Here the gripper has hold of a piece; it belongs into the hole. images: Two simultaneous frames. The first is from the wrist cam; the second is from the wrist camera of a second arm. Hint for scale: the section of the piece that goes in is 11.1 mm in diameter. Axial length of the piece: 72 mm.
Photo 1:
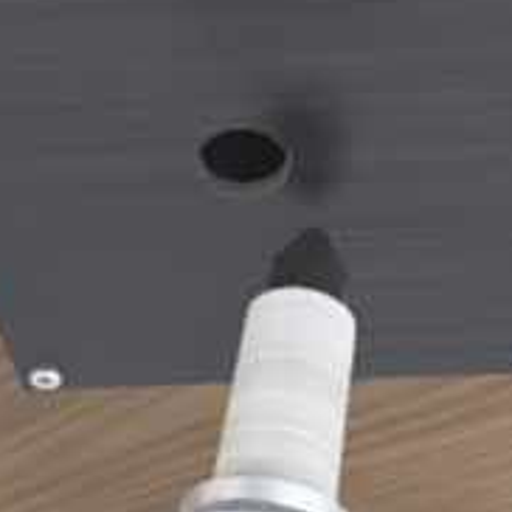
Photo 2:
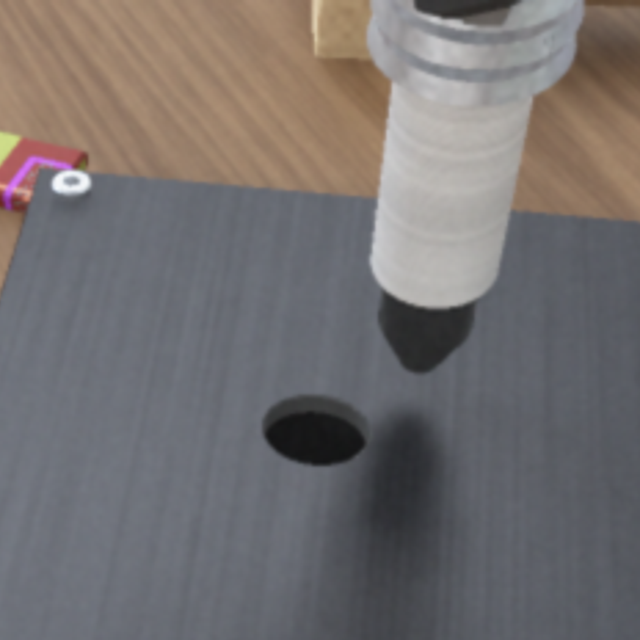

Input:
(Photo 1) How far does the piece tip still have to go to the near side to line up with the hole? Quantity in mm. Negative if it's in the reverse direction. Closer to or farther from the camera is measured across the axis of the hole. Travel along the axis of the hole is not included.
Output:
10
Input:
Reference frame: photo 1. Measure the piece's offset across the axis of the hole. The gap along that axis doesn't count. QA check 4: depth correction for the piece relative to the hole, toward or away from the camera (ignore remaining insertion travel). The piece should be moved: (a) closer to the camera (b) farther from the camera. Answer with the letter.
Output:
a
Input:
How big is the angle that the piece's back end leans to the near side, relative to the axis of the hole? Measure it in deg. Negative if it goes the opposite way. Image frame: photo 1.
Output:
1
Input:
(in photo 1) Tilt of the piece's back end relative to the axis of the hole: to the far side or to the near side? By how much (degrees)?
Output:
near side, 1 degree
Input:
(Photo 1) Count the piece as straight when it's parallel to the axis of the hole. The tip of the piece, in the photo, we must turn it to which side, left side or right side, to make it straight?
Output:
left
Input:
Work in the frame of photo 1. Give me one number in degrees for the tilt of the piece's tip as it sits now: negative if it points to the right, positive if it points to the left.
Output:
-8°
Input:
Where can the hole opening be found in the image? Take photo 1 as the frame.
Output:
[242, 163]
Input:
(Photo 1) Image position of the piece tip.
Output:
[314, 239]
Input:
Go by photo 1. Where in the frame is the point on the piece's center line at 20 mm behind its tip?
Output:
[295, 354]
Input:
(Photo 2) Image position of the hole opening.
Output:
[316, 429]
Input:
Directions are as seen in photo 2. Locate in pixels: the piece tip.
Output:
[419, 359]
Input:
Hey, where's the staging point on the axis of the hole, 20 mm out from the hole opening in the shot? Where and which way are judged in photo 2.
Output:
[334, 287]
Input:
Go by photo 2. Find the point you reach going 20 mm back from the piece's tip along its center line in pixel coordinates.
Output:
[440, 227]
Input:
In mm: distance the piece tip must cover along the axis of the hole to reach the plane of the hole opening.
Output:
5 mm
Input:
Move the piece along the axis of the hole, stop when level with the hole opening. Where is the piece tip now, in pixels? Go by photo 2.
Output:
[413, 390]
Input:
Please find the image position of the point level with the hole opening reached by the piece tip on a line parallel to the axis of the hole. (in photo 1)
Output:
[313, 215]
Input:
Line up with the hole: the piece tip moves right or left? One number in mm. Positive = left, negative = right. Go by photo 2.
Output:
11
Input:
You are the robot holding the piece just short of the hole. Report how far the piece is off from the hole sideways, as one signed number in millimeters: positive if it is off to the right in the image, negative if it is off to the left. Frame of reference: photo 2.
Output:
+11 mm
